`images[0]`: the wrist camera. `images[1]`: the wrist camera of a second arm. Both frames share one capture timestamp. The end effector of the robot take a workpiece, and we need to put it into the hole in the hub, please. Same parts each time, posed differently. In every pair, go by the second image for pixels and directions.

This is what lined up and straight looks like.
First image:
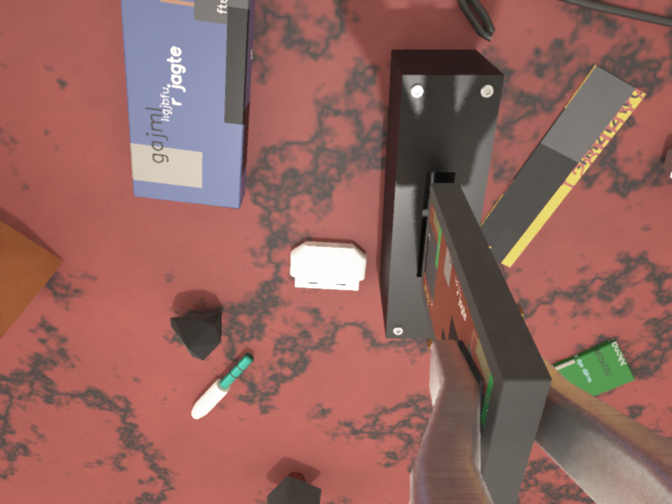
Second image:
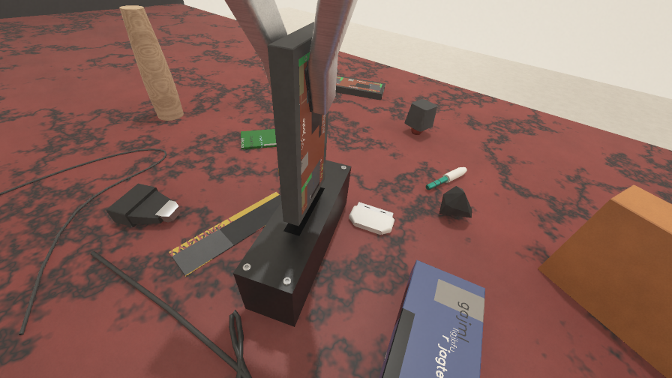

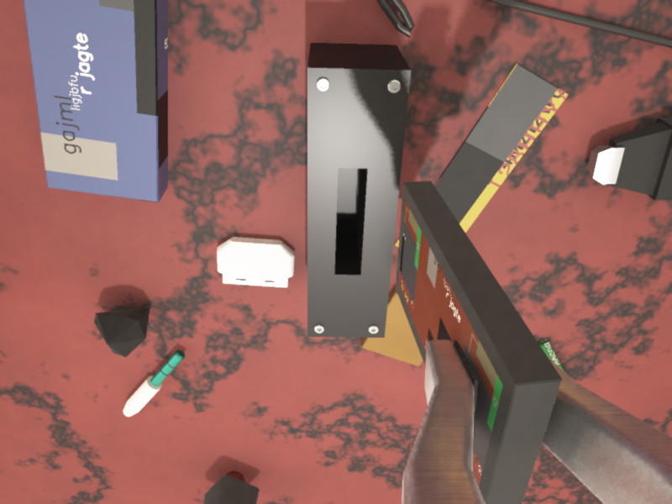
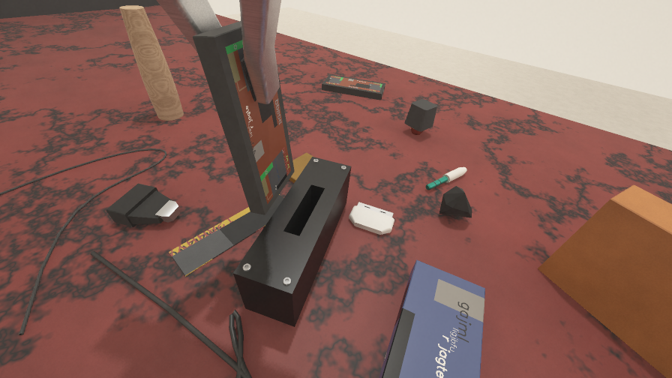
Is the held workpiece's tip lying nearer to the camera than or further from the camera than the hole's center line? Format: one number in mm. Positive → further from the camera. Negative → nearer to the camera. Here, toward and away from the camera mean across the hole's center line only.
11.8

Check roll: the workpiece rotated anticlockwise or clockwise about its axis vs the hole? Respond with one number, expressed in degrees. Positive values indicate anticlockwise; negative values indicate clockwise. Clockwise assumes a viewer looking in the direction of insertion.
1.6
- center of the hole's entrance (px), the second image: [305, 207]

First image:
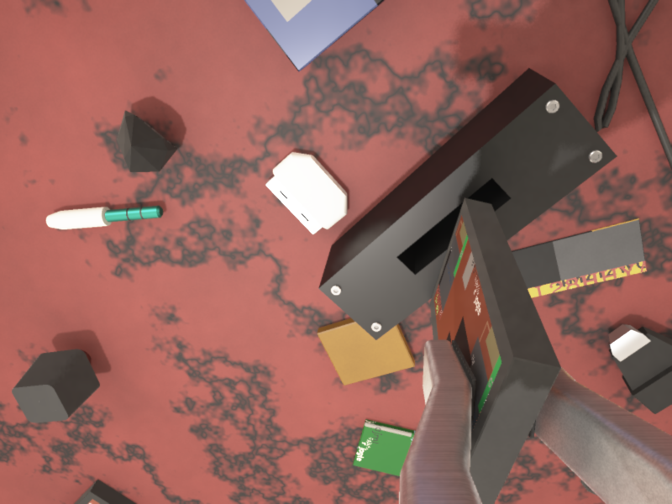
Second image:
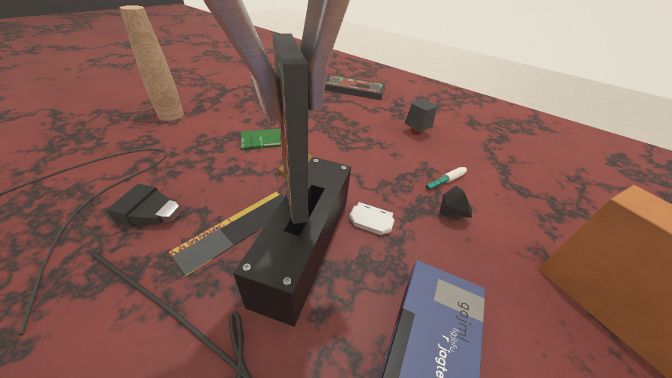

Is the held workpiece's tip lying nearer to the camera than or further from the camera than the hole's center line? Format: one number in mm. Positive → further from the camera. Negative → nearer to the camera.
9.2

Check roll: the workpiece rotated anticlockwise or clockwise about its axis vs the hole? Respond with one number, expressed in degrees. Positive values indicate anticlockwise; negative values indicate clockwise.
32.6
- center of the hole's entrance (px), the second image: [305, 207]

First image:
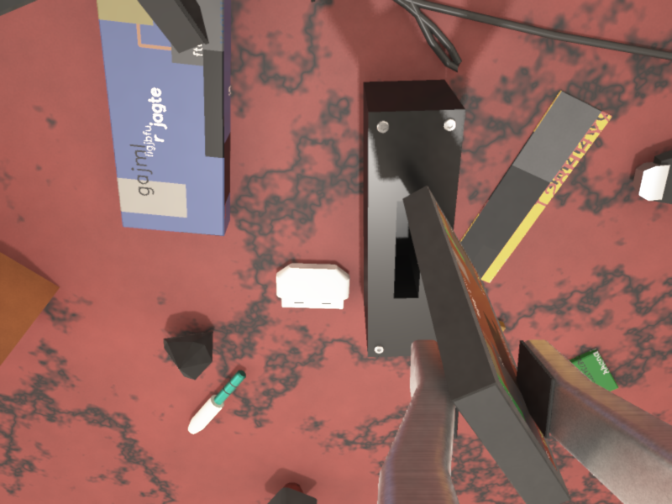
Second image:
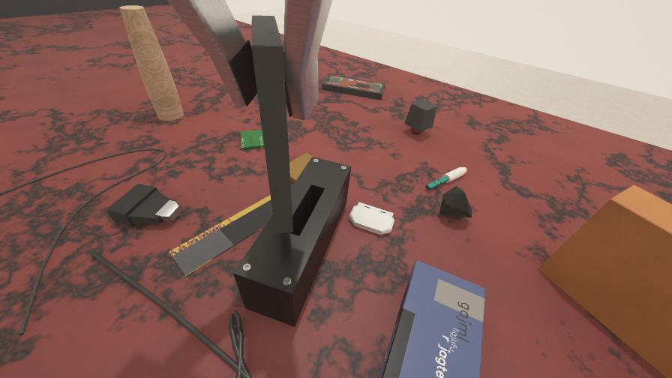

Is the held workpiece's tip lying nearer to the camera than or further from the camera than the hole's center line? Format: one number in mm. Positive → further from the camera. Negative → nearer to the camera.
-6.7

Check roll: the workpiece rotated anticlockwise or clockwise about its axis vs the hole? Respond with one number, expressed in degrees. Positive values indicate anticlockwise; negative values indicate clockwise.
30.3
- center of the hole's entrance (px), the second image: [305, 207]

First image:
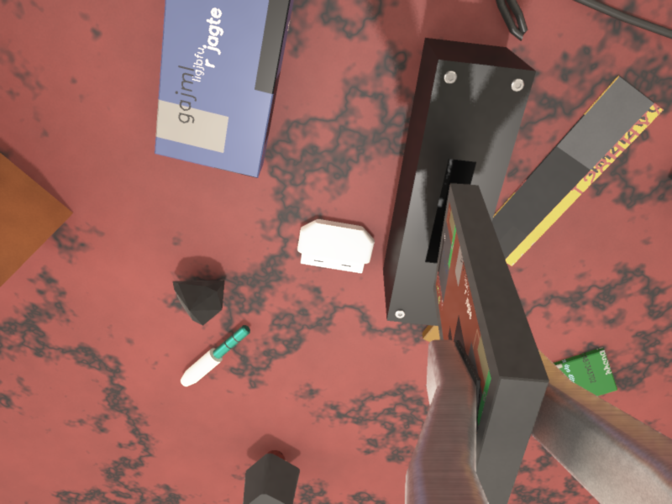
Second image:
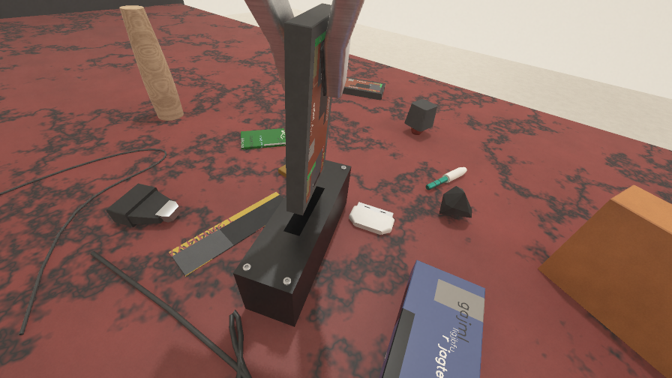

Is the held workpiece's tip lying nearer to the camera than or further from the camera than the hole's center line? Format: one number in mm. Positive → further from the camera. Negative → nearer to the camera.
2.3

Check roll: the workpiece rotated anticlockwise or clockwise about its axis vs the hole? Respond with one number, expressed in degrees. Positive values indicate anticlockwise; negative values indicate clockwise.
3.9
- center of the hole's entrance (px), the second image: [305, 207]

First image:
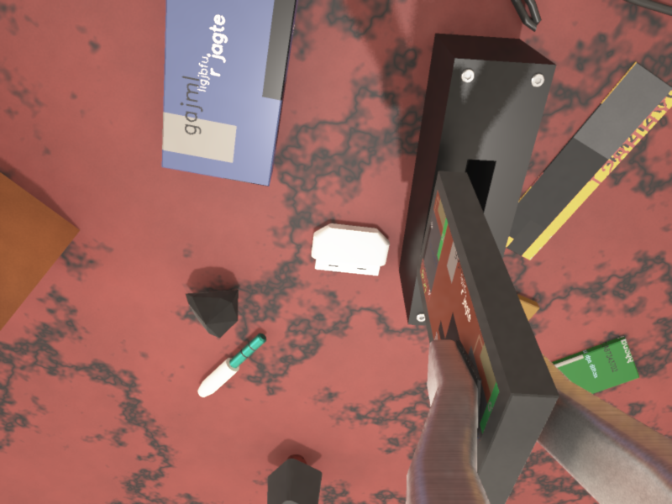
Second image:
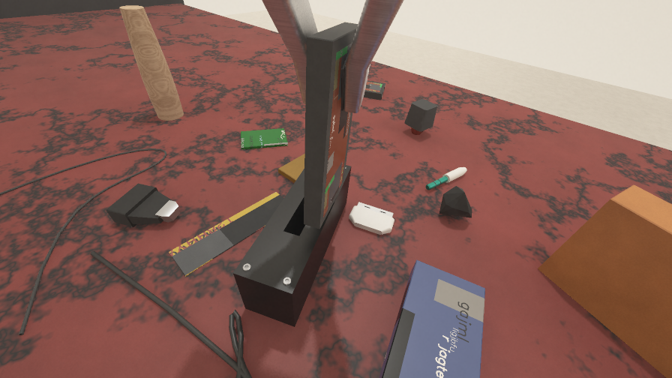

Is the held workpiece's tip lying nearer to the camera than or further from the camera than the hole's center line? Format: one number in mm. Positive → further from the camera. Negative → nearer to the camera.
-5.4

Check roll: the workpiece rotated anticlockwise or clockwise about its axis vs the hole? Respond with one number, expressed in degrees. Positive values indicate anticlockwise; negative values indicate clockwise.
-0.9
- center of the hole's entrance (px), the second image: [305, 207]
